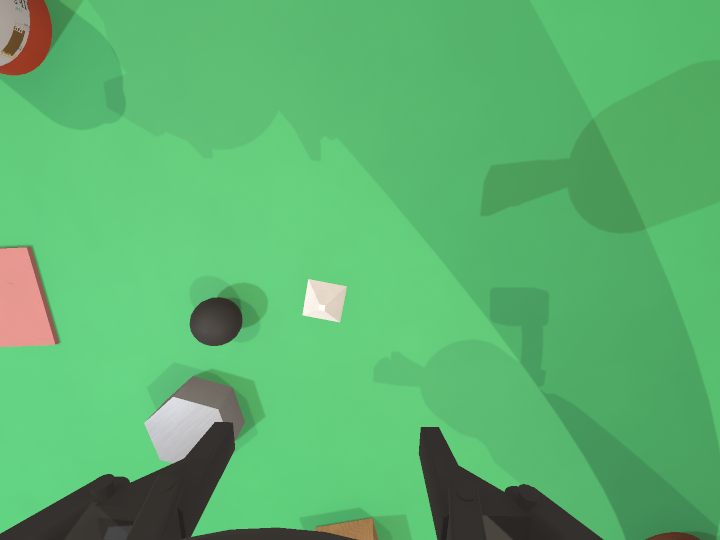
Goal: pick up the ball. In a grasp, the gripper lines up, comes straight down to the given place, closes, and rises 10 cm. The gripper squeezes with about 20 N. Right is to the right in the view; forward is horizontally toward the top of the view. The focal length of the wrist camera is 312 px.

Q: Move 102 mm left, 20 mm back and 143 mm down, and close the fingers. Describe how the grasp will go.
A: It's held firmly, and lifts cleanly.

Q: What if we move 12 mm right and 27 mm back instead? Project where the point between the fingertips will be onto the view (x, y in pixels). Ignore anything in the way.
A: (364, 503)

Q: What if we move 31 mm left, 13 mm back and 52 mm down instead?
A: (277, 380)
